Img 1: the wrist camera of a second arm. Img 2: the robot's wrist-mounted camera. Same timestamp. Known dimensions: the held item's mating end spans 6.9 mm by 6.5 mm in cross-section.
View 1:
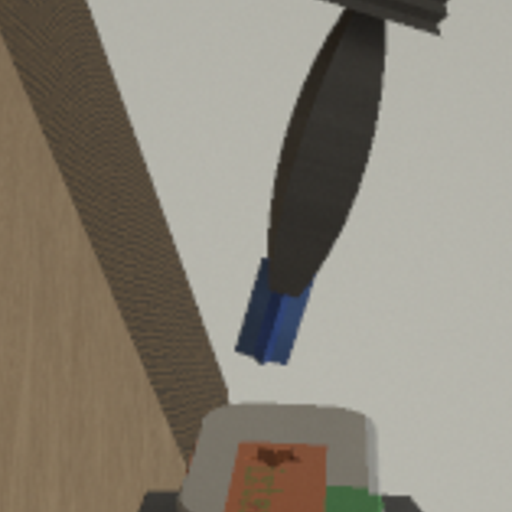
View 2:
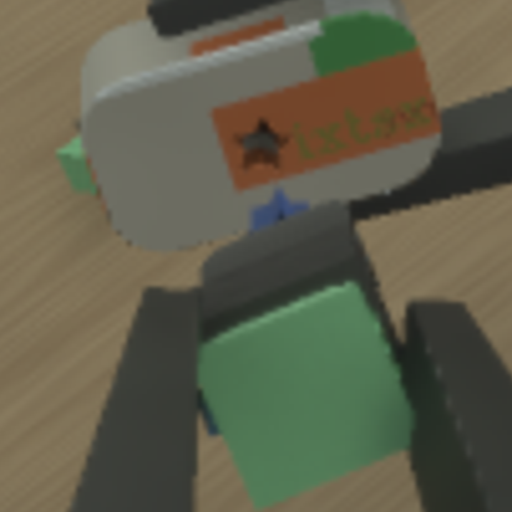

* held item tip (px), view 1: [260, 355]
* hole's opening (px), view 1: [274, 456]
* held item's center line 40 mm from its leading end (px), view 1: [361, 29]
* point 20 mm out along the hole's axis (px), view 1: [278, 304]
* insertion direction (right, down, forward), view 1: [-0.02, 0.93, 0.37]
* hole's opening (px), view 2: [262, 147]
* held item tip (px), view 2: [280, 215]
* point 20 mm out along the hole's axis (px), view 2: [276, 229]
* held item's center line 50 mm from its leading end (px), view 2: [299, 350]
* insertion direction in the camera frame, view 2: [-0.08, -0.47, 0.88]
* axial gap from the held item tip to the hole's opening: 13.5 mm
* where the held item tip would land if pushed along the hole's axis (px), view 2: [270, 161]
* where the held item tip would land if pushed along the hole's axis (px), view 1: [257, 456]
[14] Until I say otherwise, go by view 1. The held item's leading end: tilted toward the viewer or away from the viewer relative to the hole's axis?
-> away
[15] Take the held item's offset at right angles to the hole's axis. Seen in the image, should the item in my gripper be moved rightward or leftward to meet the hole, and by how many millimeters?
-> Rightward, 2.1 mm
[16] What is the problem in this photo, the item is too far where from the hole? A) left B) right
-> A
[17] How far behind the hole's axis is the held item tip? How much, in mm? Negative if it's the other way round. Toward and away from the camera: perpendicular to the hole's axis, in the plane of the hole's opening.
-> -0.4
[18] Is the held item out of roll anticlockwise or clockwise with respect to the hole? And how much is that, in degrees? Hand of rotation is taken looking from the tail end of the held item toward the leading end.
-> anticlockwise, 7 deg
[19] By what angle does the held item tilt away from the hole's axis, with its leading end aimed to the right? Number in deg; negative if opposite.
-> -15
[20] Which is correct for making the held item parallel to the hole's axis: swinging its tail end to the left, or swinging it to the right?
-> left
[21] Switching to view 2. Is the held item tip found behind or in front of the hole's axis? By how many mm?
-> behind, 2.0 mm
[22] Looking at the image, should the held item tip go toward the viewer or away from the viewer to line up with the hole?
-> toward
